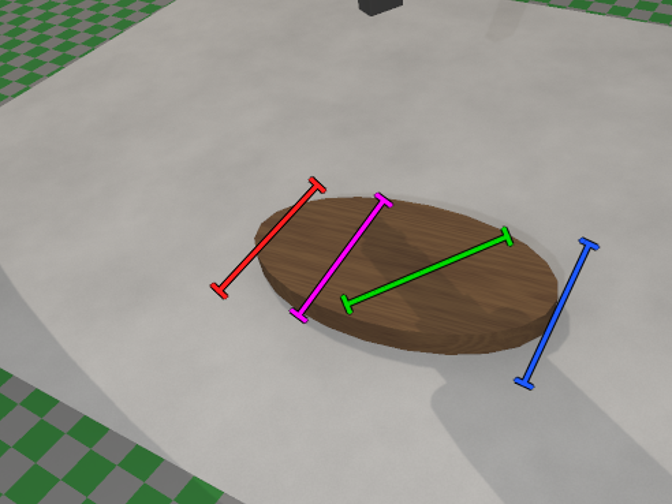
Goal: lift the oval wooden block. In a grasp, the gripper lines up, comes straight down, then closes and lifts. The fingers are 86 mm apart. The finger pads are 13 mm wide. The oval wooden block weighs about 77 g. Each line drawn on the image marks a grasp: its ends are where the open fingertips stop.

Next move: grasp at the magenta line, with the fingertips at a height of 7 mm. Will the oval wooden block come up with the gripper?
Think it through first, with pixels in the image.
Open fingertips: [298, 315] and [383, 200]
Way in: clear.
The fingers overlap it by 7 mm from their tips.
Width at the pads: 74 mm
Once gripped, the pads press on it about 15° from head-on.
Weight: about 77 g
Center of mass: [399, 269], 30 mm horizontally from the middle of where it's gripped
The pads can hold that.
Answer: Yes.
